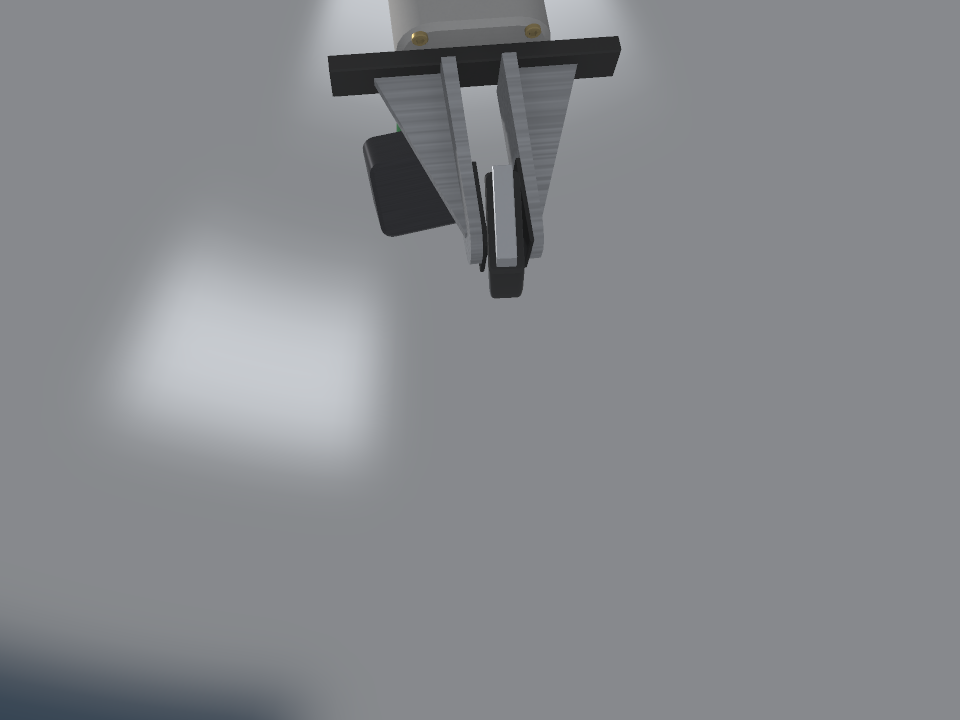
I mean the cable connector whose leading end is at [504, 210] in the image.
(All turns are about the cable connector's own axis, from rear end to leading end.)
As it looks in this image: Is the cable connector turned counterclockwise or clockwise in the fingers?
clockwise
